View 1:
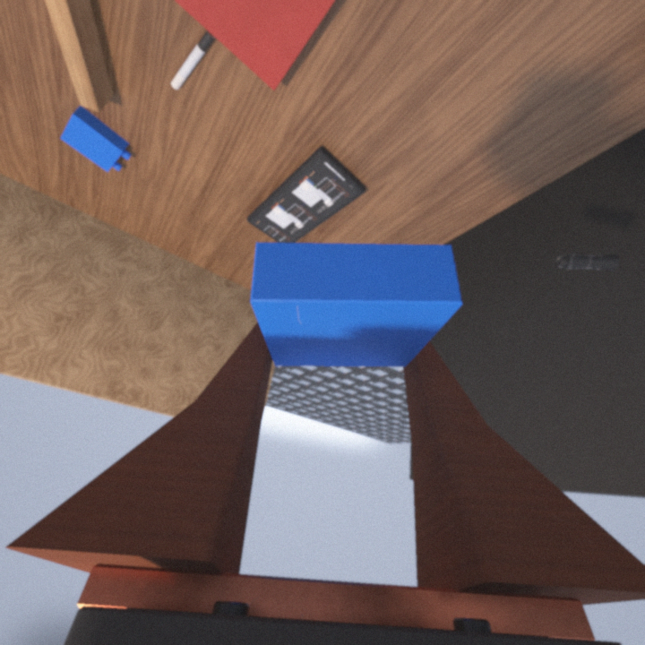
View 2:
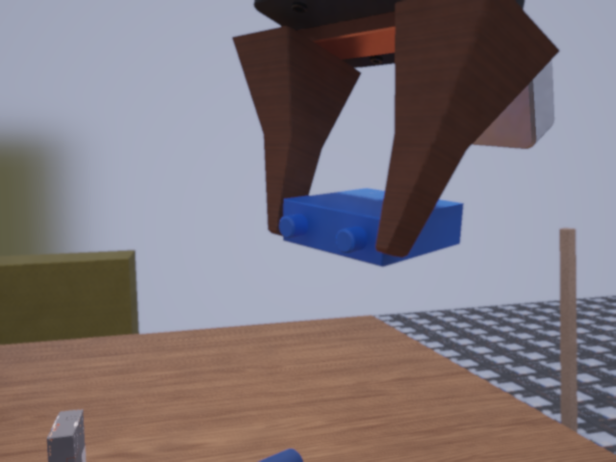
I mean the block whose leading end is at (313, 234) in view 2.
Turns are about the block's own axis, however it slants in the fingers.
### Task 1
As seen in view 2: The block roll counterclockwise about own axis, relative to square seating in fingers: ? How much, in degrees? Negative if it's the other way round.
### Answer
-4
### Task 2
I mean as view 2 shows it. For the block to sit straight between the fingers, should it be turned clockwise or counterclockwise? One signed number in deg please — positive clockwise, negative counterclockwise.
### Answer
-4
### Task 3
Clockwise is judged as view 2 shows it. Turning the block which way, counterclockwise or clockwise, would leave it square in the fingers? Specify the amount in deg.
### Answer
counterclockwise, 4°
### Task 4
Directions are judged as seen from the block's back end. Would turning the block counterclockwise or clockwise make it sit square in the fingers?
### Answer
clockwise
